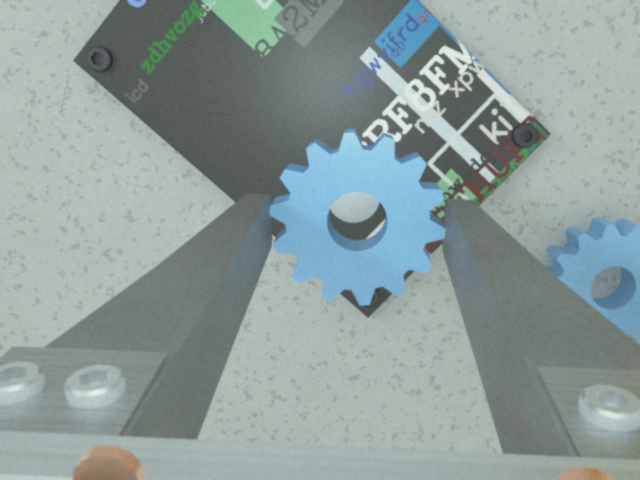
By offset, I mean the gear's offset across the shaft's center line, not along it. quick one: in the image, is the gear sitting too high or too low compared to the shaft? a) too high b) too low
b
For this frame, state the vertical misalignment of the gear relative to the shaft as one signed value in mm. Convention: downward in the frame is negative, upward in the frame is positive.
-4 mm
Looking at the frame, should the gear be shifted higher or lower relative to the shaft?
Higher
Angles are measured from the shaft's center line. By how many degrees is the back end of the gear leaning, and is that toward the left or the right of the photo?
3°, toward the left.
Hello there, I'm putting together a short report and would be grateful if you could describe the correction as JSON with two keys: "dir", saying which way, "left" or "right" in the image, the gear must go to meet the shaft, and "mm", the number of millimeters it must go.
{"dir": "left", "mm": 1}
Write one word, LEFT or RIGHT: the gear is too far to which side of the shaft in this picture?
RIGHT
